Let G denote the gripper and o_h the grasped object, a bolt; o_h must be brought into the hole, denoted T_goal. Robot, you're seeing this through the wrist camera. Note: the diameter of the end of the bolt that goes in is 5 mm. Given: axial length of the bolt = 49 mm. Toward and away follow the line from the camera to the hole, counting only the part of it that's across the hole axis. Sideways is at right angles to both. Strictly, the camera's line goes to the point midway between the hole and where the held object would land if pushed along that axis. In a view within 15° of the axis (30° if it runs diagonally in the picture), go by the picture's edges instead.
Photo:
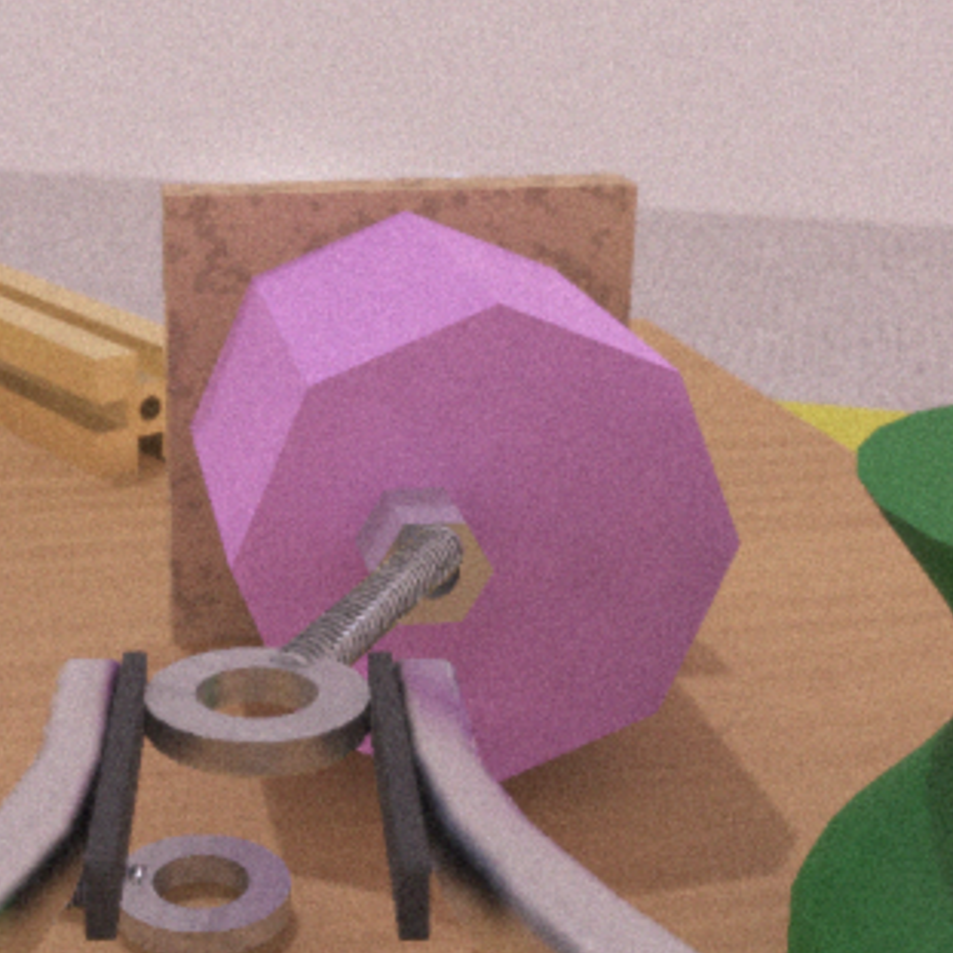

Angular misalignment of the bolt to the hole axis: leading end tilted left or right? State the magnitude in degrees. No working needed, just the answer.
right, 28°
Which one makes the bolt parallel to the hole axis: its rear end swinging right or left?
right
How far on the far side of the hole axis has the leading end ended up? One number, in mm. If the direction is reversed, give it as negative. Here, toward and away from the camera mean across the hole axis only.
-3
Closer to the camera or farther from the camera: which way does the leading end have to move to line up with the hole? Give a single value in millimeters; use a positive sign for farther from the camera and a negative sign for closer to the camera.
+3
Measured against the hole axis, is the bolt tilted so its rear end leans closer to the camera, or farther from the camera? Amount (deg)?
closer, 19°
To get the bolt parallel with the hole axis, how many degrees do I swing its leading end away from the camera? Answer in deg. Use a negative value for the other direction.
-19
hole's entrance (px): [433, 573]
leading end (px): [441, 548]
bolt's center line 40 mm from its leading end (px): [257, 710]
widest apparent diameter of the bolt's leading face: 51 px
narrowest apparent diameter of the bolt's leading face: 44 px
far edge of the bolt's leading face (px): [450, 572]
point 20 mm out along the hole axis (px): [482, 662]
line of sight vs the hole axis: 26°
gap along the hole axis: 1 mm
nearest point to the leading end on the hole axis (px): [436, 578]
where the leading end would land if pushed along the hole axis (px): [438, 543]
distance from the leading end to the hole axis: 3 mm
